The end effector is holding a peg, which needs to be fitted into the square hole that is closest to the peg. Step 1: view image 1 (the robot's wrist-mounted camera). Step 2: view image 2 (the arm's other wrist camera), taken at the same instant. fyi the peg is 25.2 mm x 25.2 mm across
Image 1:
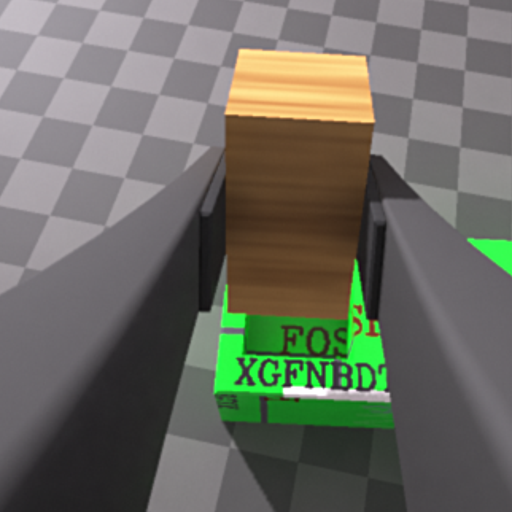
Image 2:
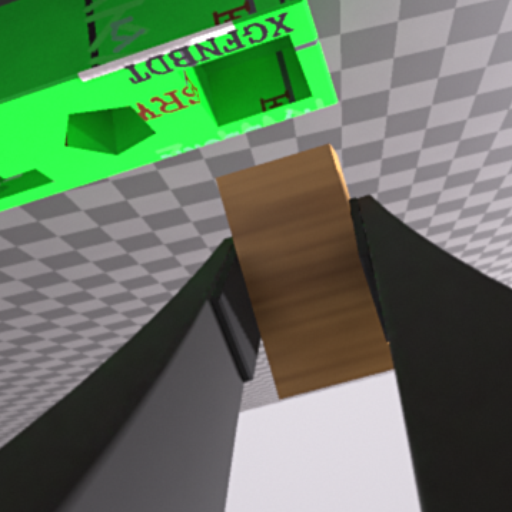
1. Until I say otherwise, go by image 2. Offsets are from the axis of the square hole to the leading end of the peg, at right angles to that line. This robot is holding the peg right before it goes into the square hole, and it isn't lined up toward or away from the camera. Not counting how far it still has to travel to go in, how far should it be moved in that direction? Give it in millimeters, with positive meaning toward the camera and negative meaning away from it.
-3.8 mm
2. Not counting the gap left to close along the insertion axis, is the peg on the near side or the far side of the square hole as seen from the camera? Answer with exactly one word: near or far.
near
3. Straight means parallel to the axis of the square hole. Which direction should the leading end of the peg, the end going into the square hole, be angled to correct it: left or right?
right
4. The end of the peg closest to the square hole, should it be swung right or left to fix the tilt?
It should be swung right.
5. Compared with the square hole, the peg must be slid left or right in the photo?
Left
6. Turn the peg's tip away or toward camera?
away
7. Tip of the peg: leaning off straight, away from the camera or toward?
Toward
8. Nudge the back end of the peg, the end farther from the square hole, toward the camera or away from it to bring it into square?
Toward the camera
